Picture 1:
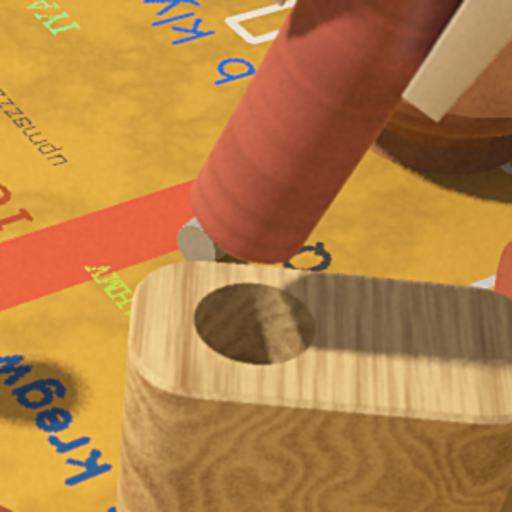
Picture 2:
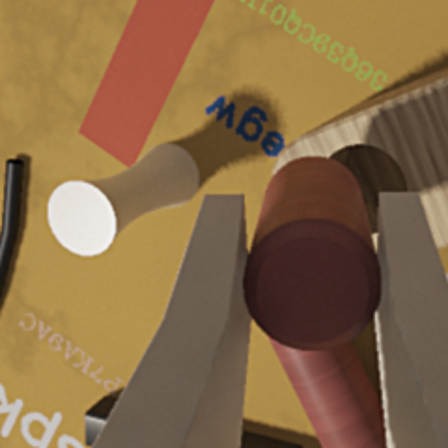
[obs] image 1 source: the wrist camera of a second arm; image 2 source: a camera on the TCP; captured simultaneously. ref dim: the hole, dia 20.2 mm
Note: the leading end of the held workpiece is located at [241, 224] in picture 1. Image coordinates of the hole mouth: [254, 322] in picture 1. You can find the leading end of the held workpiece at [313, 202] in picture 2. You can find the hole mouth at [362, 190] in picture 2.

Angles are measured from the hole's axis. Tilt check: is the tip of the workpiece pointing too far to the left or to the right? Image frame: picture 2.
left

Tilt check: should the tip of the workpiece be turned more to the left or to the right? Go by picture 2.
right

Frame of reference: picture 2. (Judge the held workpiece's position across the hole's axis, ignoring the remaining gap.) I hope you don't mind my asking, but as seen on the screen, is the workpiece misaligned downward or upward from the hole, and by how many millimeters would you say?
Upward, 1.4 mm

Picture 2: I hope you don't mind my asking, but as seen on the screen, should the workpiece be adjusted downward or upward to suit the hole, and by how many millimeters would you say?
Downward, 1.4 mm

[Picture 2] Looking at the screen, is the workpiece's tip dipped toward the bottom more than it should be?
Yes

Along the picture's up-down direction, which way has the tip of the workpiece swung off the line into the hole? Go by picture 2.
Downward

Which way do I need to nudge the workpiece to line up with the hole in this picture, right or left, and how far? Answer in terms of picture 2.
Right, 5.2 mm

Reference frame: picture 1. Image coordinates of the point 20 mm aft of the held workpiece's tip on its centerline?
[302, 127]

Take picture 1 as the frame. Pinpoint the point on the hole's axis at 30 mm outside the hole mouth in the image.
[280, 164]

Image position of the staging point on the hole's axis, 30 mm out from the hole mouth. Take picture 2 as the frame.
[315, 231]

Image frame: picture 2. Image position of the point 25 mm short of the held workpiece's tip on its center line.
[313, 234]

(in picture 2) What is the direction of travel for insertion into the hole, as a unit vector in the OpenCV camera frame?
[0.30, -0.27, 0.92]

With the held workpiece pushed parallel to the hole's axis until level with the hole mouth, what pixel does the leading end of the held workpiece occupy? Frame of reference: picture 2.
[338, 181]

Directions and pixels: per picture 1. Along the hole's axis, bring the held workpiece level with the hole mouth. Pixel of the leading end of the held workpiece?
[229, 306]
